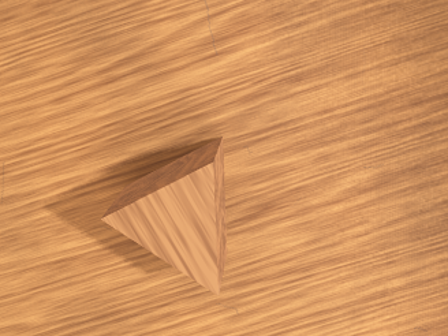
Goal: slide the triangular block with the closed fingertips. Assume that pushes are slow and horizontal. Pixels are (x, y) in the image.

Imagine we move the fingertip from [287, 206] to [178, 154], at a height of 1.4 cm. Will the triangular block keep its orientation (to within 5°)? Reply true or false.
false
